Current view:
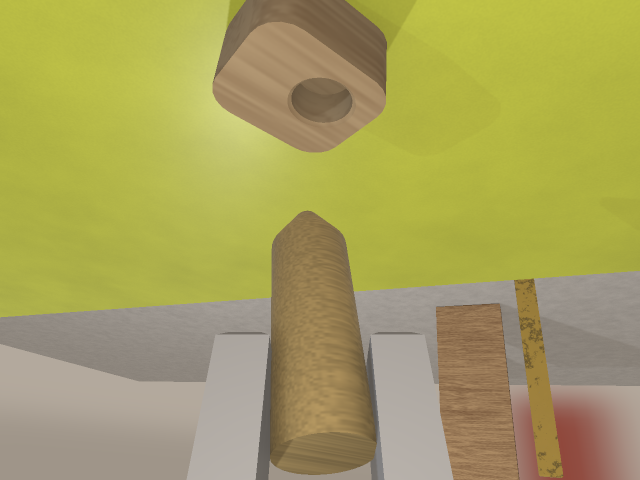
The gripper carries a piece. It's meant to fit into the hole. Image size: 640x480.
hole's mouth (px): [321, 104]
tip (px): [306, 218]
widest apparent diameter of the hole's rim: 61 px
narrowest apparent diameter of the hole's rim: 44 px
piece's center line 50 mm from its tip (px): [322, 428]
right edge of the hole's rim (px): [351, 107]
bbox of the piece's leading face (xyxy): [296, 210, 317, 226]
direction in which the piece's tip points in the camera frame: [-0.07, -0.70, 0.72]
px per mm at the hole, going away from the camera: 2.6
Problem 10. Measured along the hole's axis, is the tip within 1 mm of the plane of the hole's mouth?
no
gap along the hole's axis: 38.2 mm
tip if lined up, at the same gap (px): [309, 223]
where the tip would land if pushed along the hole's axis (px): [319, 99]
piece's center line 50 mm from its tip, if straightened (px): [282, 450]
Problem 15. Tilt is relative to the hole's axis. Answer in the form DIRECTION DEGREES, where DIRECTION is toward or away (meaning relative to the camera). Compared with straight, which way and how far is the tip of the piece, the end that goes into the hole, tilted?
away 19.4
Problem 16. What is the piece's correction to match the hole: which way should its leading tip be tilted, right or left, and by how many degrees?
Right, 6.9 degrees
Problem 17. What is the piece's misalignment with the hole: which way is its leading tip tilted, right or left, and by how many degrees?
Left, 6.9 degrees
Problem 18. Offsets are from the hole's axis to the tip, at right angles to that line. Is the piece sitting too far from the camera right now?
No
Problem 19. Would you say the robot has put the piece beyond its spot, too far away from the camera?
No
